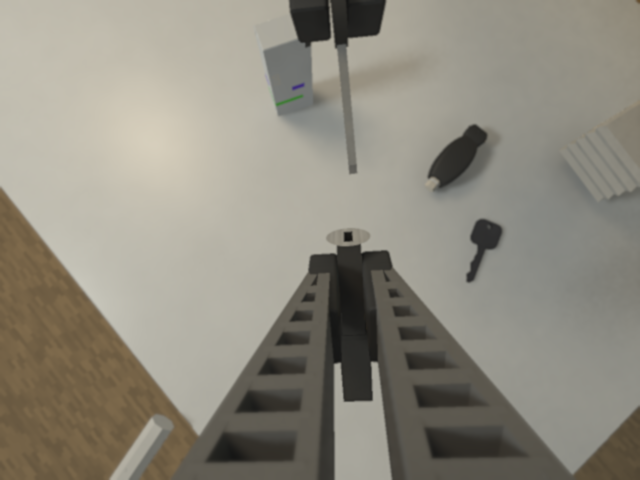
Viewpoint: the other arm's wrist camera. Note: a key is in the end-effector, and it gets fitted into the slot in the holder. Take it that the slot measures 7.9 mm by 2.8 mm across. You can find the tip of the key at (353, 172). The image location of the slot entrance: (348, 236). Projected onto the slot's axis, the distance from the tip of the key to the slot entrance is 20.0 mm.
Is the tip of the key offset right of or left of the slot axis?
Right
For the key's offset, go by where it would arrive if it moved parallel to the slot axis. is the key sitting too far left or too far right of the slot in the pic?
too far right
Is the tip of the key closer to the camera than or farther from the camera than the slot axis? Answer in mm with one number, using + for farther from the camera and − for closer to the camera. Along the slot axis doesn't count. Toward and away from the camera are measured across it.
-3.3
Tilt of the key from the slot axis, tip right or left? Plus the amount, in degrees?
Right, 2.2 degrees
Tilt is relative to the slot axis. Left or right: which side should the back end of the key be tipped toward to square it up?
Right
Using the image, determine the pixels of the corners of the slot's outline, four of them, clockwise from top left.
(343, 231), (352, 231), (353, 241), (343, 242)
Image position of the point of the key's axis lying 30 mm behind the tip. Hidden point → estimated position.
(341, 49)
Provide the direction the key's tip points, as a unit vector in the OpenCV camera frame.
[0.12, 0.91, 0.40]
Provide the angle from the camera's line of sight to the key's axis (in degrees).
76.0 degrees
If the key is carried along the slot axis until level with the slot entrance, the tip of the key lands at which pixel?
(356, 240)
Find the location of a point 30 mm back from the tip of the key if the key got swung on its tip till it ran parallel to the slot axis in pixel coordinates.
(346, 48)
